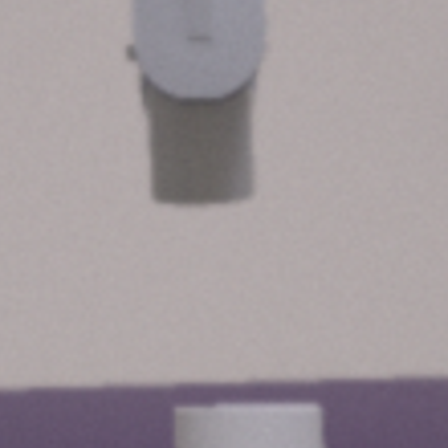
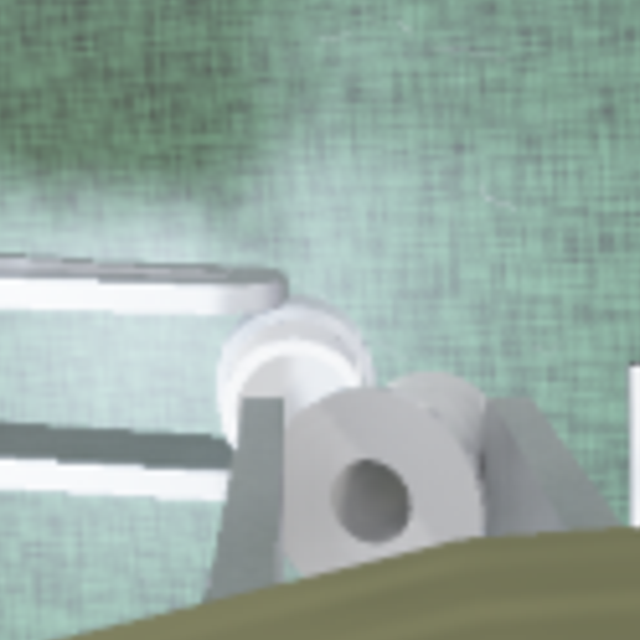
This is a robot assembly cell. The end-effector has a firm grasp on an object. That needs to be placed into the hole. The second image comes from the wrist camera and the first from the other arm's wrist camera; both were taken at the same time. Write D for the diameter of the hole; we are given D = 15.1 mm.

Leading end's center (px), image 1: [203, 196]
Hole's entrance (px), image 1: [248, 407]
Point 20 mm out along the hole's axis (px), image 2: [295, 460]
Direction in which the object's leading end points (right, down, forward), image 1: [0.05, 0.98, 0.20]
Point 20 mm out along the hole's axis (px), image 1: [244, 251]
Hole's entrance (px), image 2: [295, 412]
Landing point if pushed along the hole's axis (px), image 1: [206, 408]
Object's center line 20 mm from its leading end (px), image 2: [377, 495]
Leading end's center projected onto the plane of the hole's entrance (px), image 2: [412, 372]
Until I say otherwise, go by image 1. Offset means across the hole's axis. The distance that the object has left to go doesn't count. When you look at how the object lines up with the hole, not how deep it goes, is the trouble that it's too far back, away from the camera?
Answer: Yes
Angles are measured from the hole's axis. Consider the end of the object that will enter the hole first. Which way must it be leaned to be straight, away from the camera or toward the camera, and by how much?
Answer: Toward the camera, 20.7°
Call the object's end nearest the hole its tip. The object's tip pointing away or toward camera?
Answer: away
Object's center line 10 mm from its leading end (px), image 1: [200, 127]
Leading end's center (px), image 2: [436, 442]
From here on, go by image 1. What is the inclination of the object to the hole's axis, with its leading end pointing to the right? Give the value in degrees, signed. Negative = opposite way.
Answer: 1.0
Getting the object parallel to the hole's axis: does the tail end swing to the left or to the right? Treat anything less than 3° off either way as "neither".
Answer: neither
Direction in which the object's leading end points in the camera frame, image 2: [0.43, -0.02, 0.90]
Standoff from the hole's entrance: 30.3 mm
